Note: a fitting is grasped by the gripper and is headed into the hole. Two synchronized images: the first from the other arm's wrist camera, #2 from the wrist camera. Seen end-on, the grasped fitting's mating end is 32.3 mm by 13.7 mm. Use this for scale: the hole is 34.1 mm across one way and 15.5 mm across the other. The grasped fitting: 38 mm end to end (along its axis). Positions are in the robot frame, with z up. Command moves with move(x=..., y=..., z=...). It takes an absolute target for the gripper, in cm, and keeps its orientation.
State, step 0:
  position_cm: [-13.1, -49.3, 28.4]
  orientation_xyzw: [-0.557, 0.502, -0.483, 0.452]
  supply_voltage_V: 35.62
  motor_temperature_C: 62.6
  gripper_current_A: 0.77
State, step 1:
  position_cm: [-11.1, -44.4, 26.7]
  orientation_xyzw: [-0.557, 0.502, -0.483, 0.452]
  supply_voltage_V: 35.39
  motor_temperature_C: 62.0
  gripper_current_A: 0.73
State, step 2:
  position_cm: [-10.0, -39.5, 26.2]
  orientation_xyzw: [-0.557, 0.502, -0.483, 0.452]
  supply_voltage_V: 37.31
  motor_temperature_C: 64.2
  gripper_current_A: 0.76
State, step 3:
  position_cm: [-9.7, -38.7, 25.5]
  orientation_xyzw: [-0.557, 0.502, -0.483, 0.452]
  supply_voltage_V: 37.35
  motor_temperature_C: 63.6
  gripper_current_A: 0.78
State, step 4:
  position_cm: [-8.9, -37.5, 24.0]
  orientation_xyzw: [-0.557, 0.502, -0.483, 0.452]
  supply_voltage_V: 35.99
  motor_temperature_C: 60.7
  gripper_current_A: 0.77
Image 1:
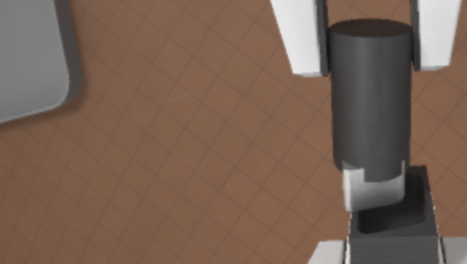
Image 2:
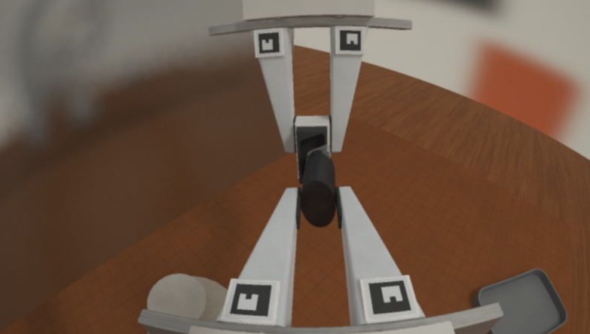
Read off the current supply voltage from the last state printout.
35.99 V

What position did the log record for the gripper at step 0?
[-13.1, -49.3, 28.4]

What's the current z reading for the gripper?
24.0 cm
